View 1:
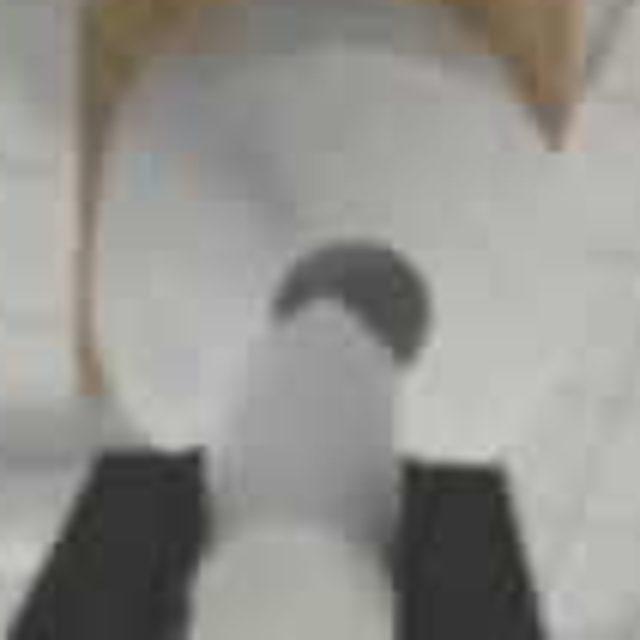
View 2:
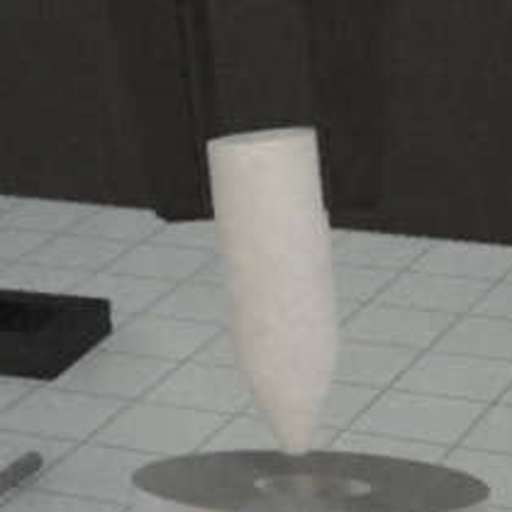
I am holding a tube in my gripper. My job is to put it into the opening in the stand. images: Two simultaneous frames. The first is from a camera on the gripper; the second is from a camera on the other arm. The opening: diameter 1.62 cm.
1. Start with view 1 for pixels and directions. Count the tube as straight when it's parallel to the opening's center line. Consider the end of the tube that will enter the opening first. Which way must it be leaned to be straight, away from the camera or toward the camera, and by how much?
Away from the camera, 4°
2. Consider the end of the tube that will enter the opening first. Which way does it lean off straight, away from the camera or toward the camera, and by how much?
Toward the camera, 4°
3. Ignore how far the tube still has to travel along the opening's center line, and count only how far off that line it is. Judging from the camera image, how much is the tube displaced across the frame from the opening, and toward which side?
2.5 mm toward the left
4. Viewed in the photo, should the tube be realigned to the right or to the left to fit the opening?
Right
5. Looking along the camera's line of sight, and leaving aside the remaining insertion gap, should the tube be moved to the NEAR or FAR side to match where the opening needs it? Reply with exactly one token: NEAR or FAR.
FAR
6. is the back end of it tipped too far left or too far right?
left
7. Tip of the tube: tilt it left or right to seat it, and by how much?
Left by 8°
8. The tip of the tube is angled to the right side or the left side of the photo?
It is angled to the right side.
